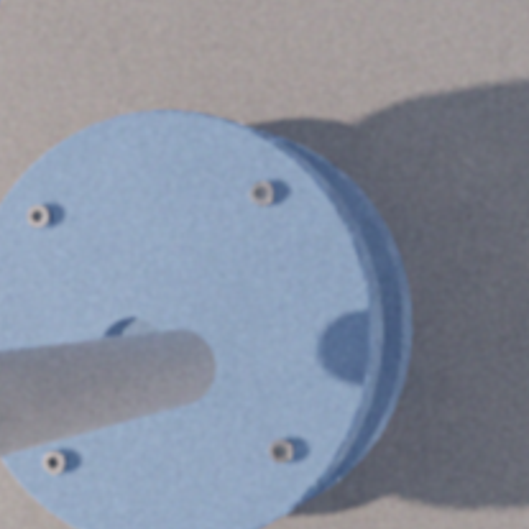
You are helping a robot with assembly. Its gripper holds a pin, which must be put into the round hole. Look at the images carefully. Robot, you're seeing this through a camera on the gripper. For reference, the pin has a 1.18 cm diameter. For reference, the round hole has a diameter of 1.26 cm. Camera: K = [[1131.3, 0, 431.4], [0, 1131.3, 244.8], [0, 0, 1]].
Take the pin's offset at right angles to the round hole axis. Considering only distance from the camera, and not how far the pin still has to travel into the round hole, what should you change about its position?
Move it farther from the camera
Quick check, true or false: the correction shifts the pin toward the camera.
False
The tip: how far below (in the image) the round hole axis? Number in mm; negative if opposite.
3.1
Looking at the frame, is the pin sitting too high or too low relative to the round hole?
Too low
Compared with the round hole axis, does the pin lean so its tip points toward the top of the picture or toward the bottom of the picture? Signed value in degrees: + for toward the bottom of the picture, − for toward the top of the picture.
0
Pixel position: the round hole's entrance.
[132, 355]
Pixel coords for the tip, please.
[182, 366]
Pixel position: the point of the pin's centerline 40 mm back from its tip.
[36, 395]
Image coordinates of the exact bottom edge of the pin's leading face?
[187, 399]
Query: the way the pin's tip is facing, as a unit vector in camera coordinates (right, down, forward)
[0.22, 0.02, 0.97]
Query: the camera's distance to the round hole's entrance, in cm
19.5 cm
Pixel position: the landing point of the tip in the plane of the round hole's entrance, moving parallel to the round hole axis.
[210, 361]
